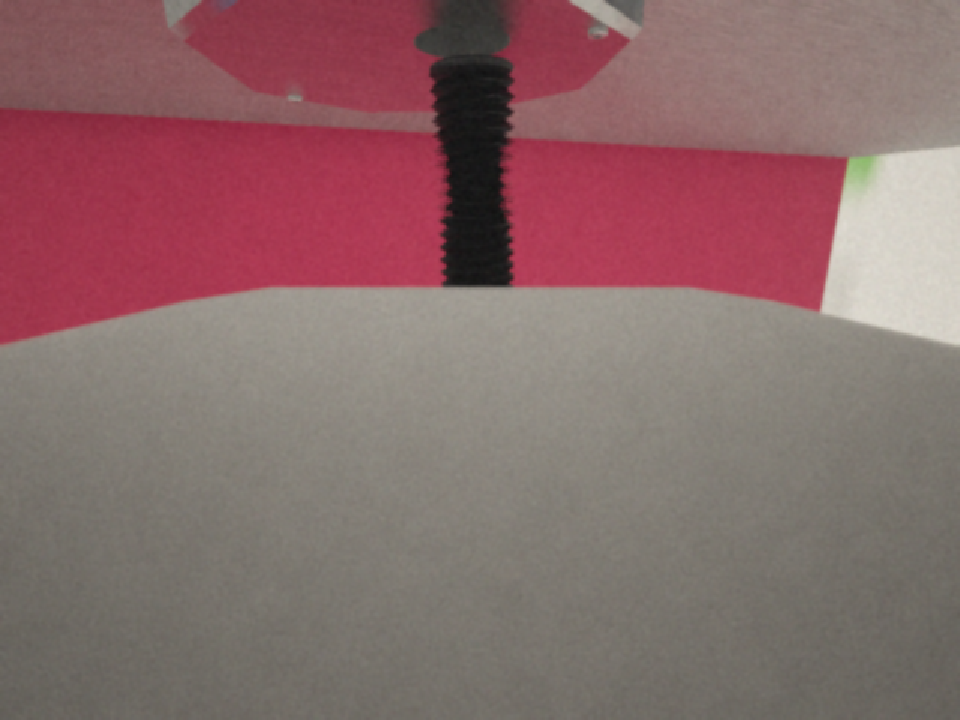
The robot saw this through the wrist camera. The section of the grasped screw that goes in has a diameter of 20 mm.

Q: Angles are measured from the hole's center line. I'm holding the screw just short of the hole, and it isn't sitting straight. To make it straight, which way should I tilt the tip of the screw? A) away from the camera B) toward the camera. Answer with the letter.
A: A
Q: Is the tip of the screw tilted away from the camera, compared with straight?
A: No
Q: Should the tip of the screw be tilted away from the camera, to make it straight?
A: Yes
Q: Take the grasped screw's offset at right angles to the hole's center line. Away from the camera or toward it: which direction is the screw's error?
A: Away from the camera.
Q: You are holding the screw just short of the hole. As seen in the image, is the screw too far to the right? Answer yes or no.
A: Yes
